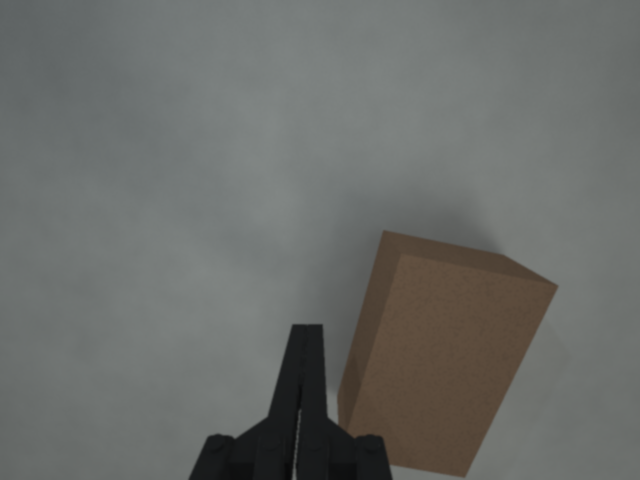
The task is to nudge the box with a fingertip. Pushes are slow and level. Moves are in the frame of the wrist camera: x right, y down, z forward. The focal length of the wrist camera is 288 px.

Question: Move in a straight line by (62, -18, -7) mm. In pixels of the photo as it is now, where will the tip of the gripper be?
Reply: (443, 299)

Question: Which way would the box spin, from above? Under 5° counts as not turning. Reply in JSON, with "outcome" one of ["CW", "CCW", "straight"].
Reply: {"outcome": "CW"}

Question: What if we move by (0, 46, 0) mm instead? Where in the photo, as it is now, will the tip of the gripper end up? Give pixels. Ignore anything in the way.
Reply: (307, 430)

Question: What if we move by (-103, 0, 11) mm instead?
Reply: (107, 327)
